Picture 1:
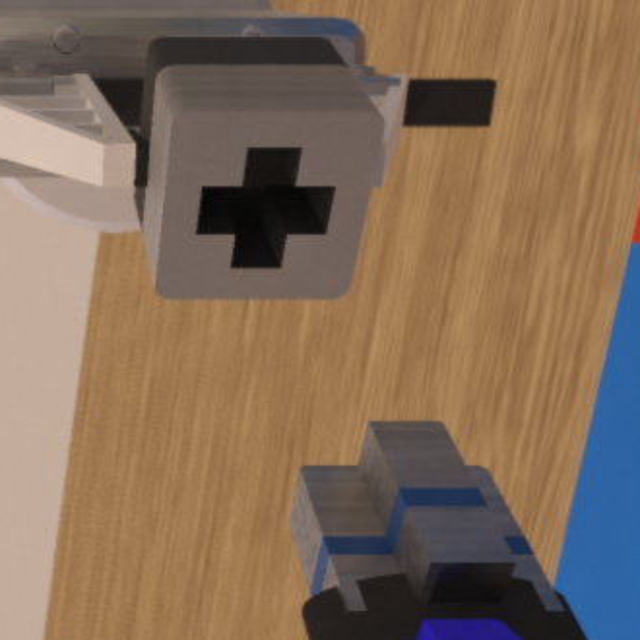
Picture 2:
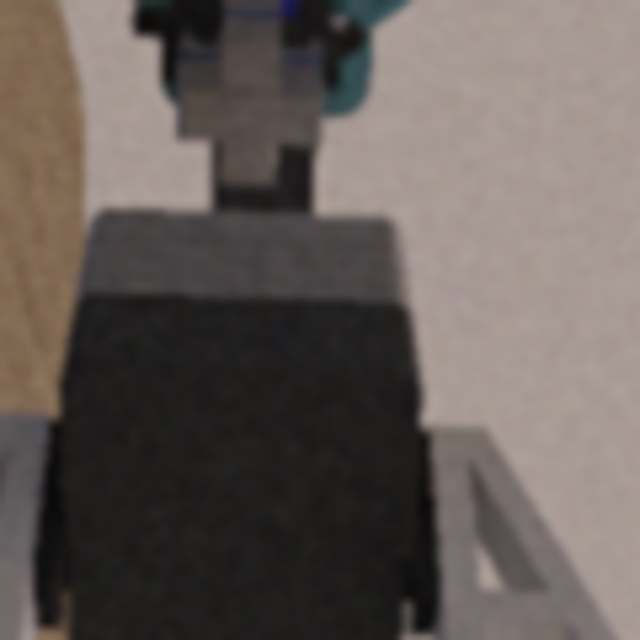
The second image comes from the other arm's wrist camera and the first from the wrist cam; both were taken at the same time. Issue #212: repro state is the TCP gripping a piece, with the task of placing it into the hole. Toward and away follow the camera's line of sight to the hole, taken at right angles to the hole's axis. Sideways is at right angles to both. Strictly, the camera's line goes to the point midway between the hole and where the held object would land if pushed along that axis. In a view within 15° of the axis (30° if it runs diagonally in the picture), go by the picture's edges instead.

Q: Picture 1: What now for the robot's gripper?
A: It's lined up and straight, so push it straight in.
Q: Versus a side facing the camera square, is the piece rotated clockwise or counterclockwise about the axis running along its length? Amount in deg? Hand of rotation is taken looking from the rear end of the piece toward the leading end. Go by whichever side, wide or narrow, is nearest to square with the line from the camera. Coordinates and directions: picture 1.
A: 28 degrees clockwise
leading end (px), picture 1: (384, 491)
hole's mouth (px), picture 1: (264, 210)
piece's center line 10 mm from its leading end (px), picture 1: (420, 576)
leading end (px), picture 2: (249, 117)
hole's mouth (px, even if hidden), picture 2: (243, 352)
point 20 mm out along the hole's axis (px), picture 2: (246, 245)
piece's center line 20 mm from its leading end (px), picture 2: (250, 51)
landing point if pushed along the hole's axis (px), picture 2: (243, 352)
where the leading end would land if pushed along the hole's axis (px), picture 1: (264, 210)
